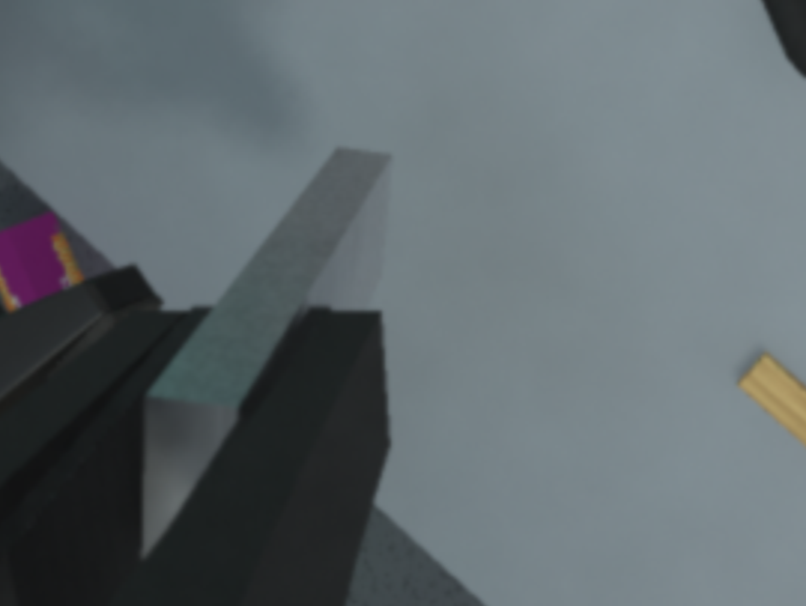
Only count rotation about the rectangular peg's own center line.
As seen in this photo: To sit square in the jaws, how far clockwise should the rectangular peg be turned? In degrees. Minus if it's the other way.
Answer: -8.7
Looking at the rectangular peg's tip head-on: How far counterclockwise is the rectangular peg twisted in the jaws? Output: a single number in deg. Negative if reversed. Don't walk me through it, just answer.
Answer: 8.7
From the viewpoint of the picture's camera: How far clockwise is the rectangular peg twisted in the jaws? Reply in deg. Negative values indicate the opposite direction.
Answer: 8.7
